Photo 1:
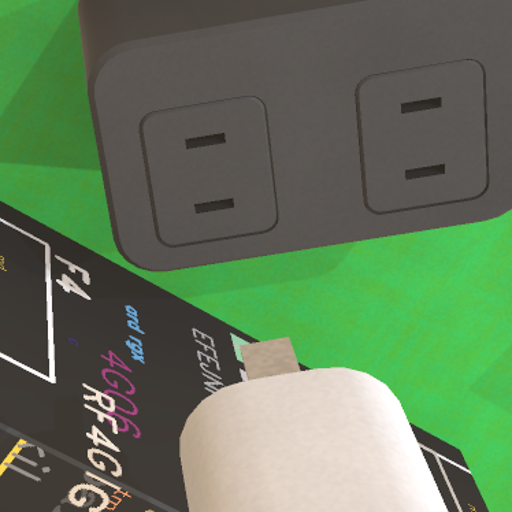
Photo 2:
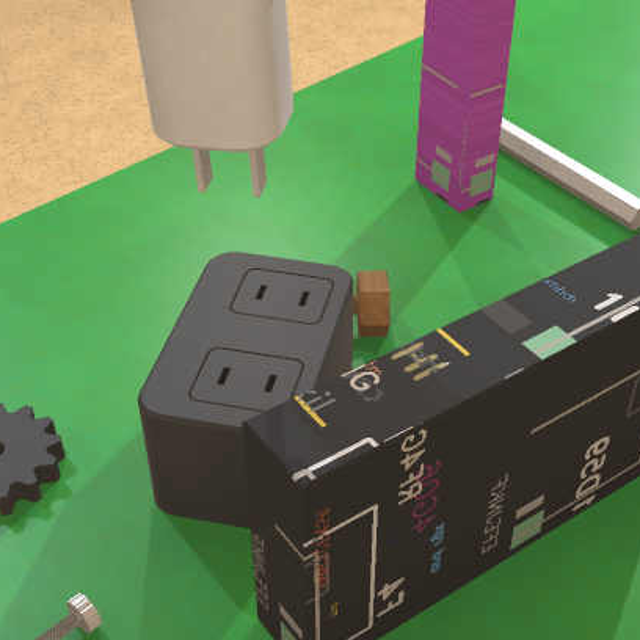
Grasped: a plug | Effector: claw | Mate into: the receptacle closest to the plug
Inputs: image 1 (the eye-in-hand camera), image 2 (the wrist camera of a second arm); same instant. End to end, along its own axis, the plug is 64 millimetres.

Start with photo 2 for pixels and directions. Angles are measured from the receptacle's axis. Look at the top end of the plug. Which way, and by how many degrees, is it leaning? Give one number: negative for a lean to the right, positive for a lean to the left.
+2°
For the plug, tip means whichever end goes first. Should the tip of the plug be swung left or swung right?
It should be swung left.
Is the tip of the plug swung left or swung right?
It's swung right.
